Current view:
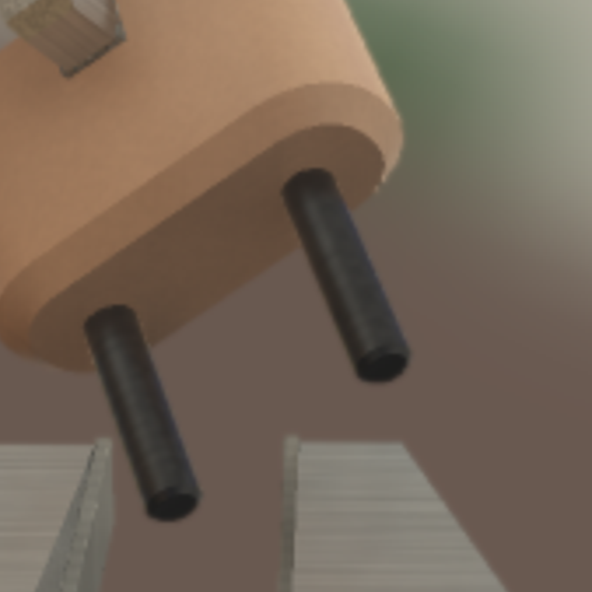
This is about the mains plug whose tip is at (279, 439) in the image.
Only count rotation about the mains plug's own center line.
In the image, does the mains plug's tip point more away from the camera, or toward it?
toward
